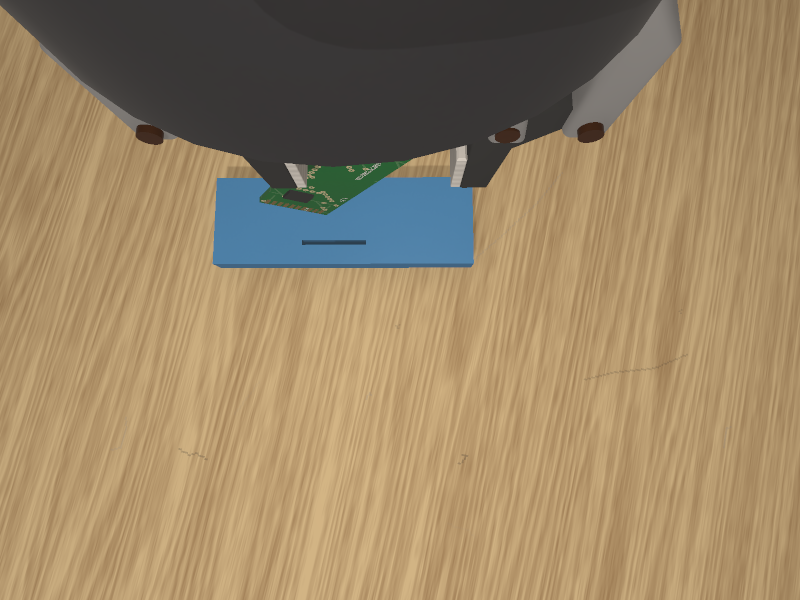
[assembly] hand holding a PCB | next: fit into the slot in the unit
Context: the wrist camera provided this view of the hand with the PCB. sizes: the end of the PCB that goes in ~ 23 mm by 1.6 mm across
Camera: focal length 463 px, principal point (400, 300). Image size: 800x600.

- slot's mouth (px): (334, 242)
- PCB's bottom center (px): (294, 206)
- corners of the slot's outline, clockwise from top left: (302, 239), (366, 239), (366, 244), (302, 245)
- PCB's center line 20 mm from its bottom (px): (319, 187)
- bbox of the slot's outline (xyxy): [302, 239, 366, 245]
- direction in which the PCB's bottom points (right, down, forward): [-0.55, 0.13, 0.82]
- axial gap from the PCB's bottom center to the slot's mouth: 17 mm
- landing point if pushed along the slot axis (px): (305, 221)
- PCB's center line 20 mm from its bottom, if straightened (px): (277, 184)

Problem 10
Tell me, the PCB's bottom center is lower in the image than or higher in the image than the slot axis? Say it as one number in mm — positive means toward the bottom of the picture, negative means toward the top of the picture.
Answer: -8

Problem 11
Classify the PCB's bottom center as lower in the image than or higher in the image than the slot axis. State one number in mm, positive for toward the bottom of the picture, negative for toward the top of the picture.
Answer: -8

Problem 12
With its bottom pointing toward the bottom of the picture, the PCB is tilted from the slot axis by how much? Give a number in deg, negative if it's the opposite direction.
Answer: +2

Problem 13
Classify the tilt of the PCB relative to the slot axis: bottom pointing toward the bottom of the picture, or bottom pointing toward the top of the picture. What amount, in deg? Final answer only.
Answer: 2 degrees down

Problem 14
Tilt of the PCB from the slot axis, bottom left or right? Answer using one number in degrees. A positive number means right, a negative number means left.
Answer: -34

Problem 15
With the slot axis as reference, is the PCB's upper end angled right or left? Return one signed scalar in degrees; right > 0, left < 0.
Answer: +34
